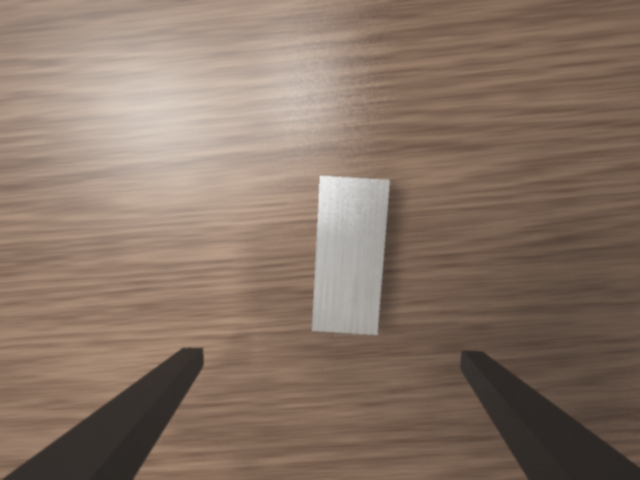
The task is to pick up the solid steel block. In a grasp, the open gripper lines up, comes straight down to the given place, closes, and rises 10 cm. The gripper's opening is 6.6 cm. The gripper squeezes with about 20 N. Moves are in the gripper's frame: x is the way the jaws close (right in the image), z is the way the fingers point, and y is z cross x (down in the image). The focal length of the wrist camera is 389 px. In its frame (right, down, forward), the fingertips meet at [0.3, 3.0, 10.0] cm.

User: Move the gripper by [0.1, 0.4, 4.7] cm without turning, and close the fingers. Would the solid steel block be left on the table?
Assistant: No.

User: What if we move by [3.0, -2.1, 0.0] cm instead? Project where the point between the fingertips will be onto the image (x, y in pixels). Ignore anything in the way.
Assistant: [453, 279]

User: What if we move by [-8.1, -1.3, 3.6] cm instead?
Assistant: [99, 273]
